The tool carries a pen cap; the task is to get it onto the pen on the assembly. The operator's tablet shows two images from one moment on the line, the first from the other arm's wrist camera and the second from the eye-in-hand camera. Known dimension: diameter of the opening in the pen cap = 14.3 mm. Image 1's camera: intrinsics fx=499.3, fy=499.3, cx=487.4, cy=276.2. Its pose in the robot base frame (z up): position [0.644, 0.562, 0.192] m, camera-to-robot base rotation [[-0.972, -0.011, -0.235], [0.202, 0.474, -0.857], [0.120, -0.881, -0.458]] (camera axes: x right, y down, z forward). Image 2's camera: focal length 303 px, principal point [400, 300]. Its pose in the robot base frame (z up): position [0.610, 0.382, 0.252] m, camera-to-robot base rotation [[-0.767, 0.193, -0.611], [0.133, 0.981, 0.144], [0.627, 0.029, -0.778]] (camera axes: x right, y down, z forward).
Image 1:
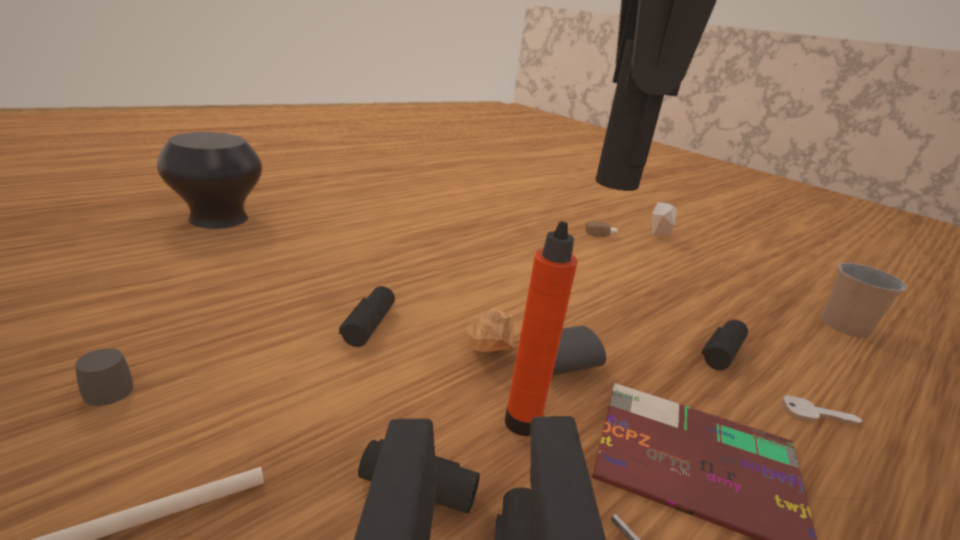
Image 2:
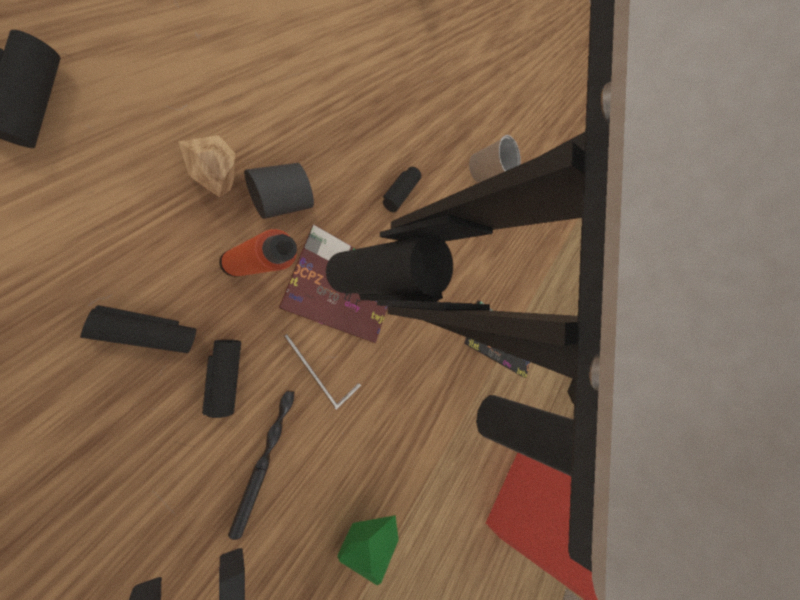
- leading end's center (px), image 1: [616, 184]
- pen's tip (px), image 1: [563, 222]
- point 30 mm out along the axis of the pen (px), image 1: [577, 154]
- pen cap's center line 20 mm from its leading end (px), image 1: [629, 133]
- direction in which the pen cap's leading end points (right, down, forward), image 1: [-0.12, 0.88, 0.46]
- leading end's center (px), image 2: [344, 272]
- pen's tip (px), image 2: [288, 246]
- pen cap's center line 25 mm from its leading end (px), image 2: [379, 269]
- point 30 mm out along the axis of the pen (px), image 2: [316, 237]
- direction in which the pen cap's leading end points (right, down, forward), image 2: [-0.63, -0.03, 0.78]
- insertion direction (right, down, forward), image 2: [-0.63, -0.03, 0.78]
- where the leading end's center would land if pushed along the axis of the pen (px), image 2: [321, 274]
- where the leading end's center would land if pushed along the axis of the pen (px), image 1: [603, 237]
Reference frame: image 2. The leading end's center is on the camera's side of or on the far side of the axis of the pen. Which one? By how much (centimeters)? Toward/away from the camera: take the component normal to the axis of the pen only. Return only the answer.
1.18 cm to the far side
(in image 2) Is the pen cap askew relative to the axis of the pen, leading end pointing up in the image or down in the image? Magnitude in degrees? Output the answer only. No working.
0 deg
